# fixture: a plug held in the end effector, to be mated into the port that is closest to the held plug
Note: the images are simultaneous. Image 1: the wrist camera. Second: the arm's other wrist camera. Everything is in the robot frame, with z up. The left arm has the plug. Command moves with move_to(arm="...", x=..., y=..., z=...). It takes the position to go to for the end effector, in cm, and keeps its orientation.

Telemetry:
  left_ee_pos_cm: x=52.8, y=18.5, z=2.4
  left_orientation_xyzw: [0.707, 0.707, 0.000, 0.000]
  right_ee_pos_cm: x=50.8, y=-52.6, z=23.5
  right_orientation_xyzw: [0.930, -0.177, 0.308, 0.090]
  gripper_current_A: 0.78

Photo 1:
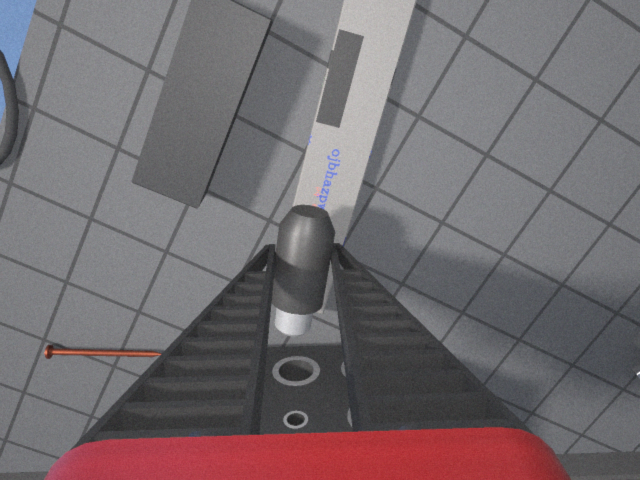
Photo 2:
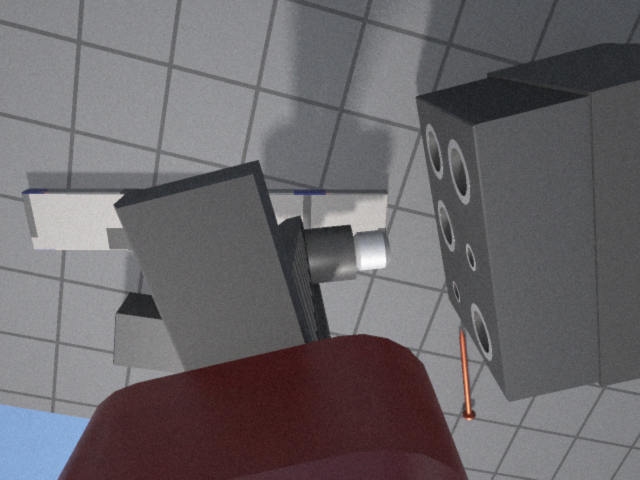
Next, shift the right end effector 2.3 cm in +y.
move_to(arm="right", x=50.8, y=-50.3, z=23.5)
